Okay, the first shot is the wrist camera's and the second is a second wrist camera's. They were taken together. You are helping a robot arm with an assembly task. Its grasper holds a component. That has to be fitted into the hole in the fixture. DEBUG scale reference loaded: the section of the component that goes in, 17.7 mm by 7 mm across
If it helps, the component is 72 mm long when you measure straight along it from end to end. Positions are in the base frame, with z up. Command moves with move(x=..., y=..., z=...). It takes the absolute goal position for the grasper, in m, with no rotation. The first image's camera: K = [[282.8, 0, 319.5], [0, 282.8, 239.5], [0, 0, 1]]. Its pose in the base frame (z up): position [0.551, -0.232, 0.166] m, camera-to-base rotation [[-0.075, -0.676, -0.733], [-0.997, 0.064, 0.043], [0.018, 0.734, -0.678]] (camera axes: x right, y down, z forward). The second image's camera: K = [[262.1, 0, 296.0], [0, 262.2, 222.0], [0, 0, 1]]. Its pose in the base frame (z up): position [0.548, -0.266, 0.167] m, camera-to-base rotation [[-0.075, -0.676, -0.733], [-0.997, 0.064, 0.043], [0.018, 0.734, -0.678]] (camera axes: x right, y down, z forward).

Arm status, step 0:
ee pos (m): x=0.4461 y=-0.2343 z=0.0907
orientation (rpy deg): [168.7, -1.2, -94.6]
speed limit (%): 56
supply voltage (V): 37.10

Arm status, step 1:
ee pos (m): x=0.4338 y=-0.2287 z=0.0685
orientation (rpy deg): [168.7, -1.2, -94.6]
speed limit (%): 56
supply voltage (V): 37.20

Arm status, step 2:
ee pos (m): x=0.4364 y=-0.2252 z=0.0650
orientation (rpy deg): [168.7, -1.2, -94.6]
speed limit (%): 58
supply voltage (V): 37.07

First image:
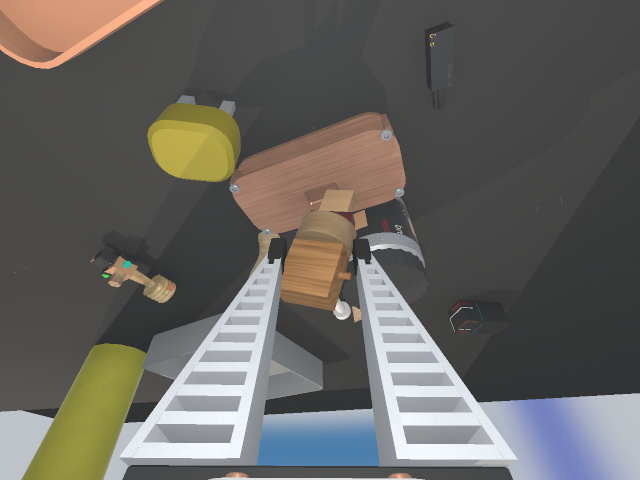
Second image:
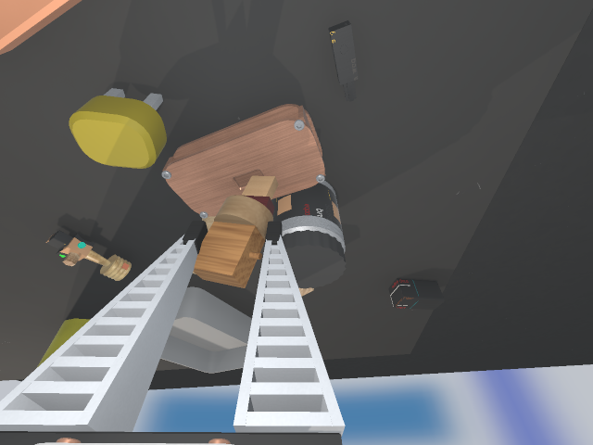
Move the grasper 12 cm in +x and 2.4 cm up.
move(x=0.5564, y=-0.2252, z=0.0890)
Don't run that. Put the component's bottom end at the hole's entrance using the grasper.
move(x=0.4338, y=-0.2131, z=0.0603)
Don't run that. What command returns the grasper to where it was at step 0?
move(x=0.4461, y=-0.2343, z=0.0907)
